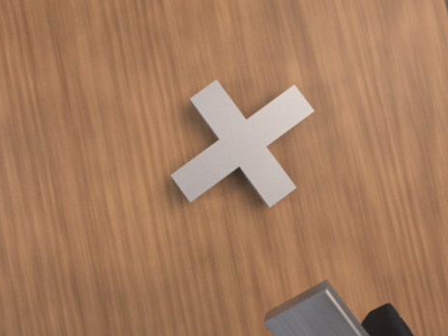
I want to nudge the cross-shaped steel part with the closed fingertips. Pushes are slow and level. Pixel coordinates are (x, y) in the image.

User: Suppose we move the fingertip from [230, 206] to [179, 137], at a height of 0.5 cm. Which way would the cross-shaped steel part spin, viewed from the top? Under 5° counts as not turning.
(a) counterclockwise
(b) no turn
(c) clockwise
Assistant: c

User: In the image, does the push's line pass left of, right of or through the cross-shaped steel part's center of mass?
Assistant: Left of it

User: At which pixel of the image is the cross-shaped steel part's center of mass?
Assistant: [241, 143]

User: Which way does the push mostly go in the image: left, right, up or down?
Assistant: up
